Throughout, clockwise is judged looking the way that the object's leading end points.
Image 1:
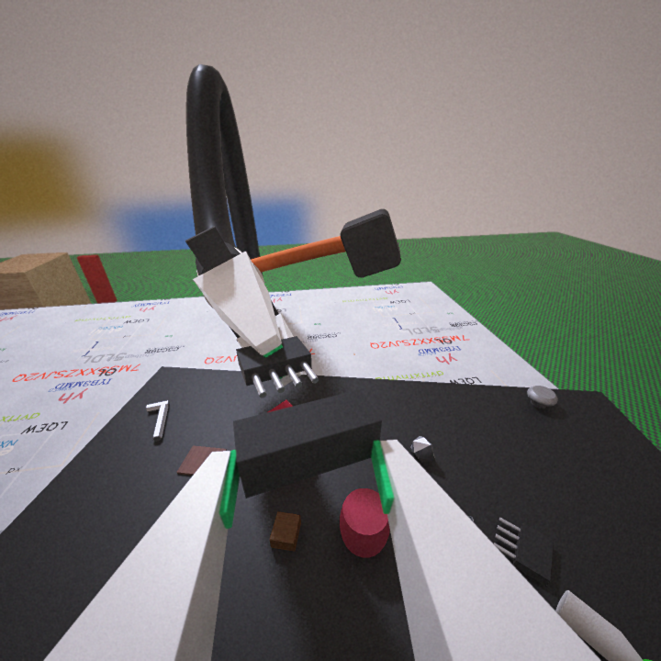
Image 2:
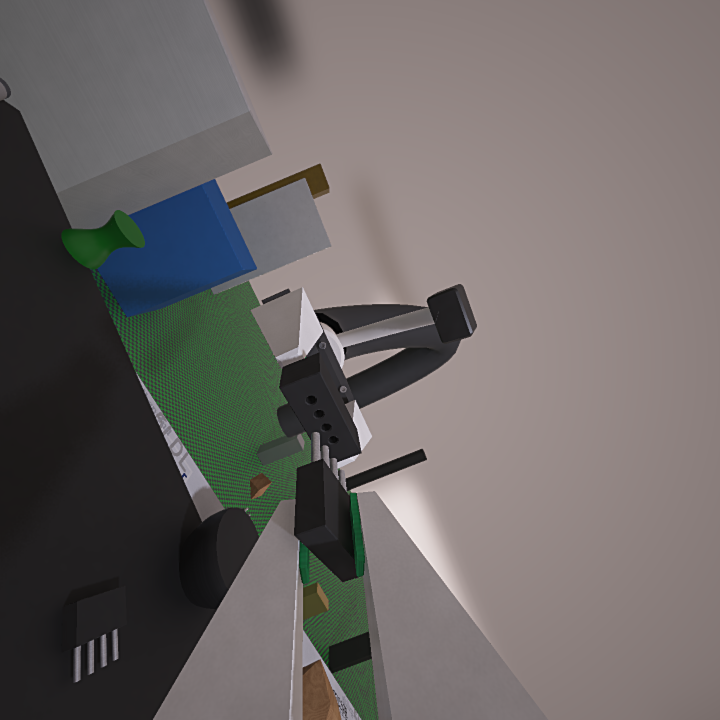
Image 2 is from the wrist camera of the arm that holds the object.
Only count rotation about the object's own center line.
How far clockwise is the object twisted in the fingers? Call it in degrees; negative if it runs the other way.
-22
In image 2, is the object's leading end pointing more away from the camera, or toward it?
away
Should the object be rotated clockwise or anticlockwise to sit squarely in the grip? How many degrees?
22° clockwise
